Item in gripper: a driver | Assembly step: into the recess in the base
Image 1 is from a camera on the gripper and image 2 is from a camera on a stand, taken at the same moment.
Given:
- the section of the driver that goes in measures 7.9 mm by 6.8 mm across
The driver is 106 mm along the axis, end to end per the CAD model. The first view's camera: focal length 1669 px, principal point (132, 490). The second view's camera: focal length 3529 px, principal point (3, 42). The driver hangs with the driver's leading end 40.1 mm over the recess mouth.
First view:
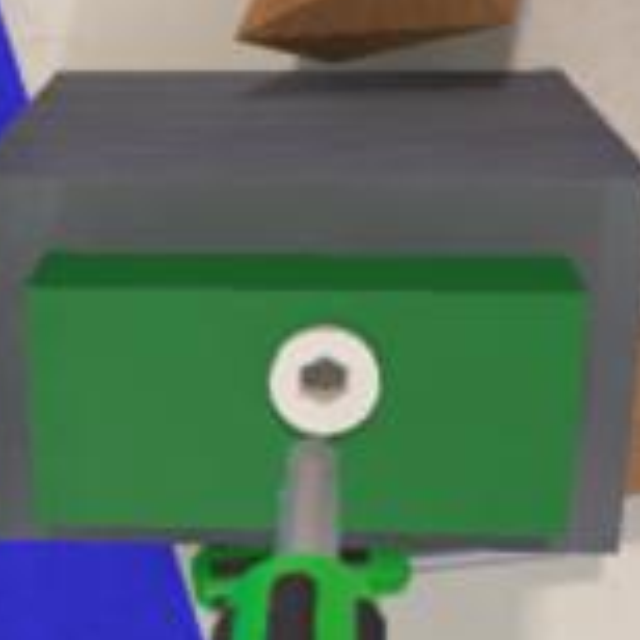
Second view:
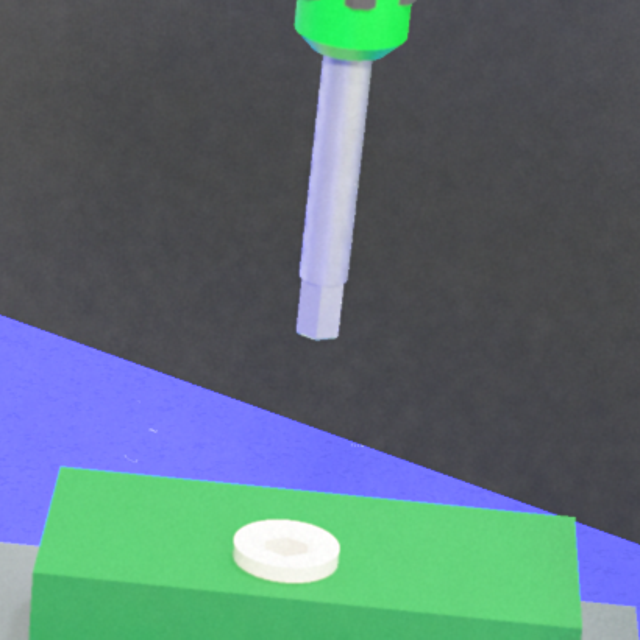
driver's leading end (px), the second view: (317, 332)
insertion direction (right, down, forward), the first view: [0.10, -0.39, 0.92]

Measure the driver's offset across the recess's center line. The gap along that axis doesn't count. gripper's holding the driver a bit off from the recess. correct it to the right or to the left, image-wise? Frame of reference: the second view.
to the left

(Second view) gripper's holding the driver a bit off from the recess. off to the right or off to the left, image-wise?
to the right
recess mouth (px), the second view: (286, 543)
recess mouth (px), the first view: (324, 383)
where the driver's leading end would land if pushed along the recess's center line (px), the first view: (312, 368)
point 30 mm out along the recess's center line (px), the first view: (326, 450)

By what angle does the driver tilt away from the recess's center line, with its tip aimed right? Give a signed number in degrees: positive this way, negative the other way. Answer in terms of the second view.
-1
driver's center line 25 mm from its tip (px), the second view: (332, 191)
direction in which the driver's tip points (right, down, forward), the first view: [0.12, -0.37, 0.92]
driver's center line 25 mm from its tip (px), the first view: (308, 529)

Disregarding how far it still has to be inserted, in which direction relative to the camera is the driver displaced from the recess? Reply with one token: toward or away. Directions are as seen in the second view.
toward

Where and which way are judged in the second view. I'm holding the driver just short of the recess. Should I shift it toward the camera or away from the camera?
I should shift it away from the camera.

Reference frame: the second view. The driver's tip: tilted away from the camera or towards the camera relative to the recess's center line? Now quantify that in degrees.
away, 1°
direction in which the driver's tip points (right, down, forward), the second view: [-0.07, 0.94, 0.33]
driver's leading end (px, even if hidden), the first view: (312, 459)
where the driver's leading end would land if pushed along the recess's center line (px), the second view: (298, 551)
